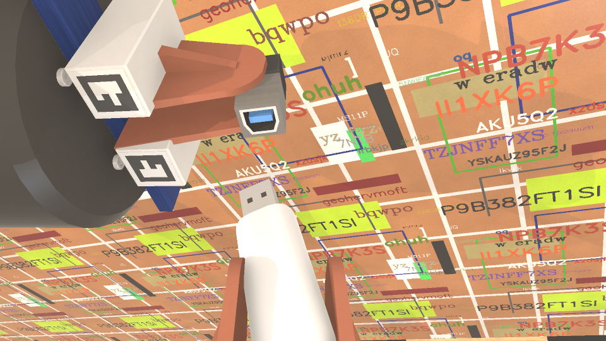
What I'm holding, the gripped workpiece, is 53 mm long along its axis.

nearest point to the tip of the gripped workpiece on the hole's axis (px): x=257, y=186

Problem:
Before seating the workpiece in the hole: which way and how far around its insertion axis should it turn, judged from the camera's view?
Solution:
clockwise 10°
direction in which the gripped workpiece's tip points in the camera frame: [-0.21, -0.51, 0.83]
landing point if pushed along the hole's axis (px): x=262, y=130

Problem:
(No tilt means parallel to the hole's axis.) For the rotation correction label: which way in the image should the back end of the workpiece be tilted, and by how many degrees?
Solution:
Left, 9°

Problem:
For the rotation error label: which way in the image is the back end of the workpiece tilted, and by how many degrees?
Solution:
Right, 9°
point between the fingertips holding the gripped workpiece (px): x=286, y=267
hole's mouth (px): x=260, y=120
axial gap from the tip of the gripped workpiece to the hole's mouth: 23.5 mm

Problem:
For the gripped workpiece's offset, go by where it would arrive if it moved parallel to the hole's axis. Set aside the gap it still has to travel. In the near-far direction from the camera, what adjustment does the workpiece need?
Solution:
Move it nearer the camera.

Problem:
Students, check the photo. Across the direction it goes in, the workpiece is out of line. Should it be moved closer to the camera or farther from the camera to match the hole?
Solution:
Closer

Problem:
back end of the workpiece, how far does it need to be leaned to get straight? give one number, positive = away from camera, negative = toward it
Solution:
+18°
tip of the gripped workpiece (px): x=259, y=195
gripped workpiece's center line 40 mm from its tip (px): x=289, y=321
